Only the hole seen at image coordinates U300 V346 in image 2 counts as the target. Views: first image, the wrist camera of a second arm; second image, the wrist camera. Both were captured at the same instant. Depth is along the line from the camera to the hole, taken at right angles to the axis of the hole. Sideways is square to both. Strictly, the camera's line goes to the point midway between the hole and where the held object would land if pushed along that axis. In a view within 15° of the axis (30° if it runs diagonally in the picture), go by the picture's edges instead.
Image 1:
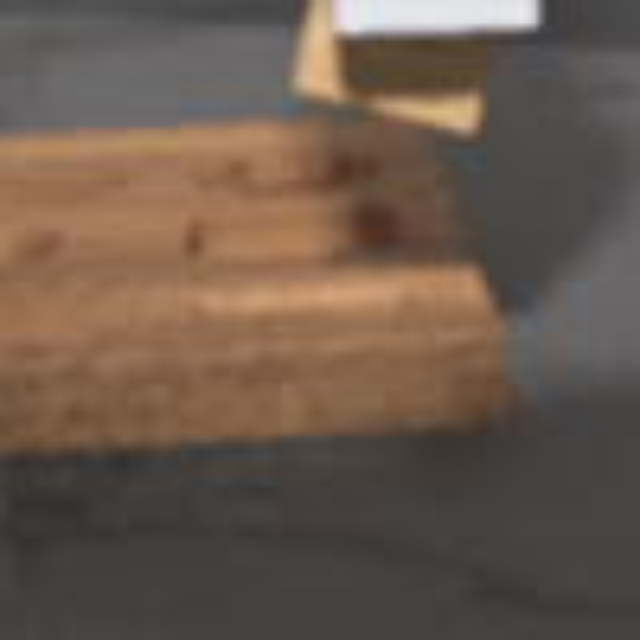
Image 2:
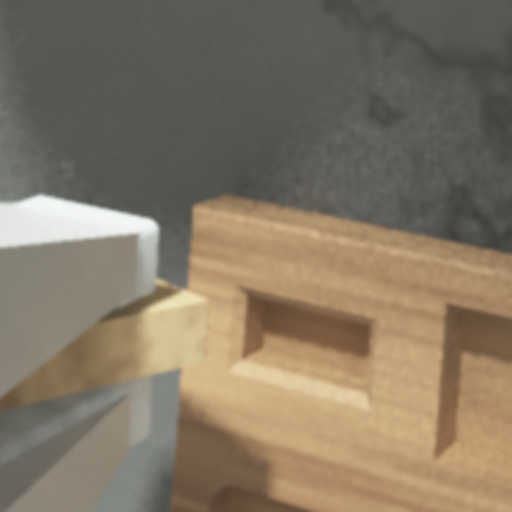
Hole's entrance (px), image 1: (301, 303)
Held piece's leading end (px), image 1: (379, 111)
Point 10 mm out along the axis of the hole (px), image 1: (297, 209)
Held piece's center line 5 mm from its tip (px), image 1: (391, 63)
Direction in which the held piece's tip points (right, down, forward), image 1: [-0.25, 0.96, 0.14]
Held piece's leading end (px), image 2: (166, 310)
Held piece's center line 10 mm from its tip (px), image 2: (102, 323)
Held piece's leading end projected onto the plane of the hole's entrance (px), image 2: (252, 271)
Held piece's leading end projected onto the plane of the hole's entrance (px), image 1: (388, 319)
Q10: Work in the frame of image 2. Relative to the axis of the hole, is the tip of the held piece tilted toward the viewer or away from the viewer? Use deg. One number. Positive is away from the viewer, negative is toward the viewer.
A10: -13.2
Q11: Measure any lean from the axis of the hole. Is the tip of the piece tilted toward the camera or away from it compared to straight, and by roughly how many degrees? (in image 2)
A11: Toward the camera, 13.2°
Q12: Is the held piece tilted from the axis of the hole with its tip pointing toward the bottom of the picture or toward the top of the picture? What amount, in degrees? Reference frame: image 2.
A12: Down, 11.0°
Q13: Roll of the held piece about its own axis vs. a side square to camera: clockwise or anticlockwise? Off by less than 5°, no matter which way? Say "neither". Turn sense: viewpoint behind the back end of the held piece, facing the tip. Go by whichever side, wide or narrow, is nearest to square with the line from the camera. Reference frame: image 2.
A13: Clockwise
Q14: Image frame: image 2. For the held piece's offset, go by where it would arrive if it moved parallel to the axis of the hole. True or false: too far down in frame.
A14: False
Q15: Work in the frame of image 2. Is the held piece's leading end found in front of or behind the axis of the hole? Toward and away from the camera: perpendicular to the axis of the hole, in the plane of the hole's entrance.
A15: Behind
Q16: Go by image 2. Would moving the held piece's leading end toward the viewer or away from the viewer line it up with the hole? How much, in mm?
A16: Toward, 2 mm
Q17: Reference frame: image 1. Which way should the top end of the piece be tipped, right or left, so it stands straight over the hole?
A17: It should be tipped left.
